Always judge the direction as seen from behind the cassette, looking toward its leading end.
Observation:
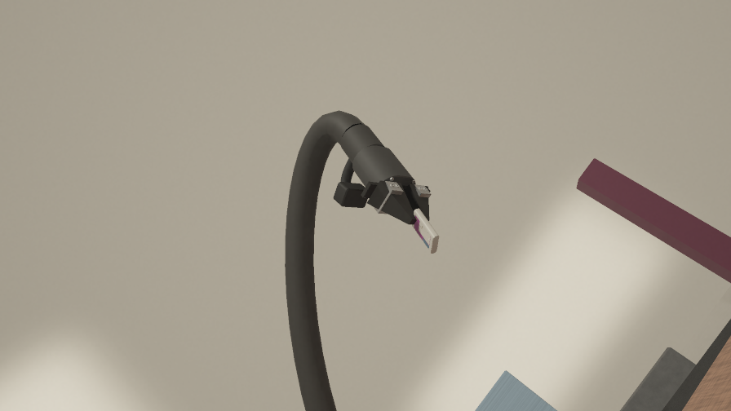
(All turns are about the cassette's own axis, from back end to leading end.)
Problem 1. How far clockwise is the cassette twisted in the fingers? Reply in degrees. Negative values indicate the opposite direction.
30
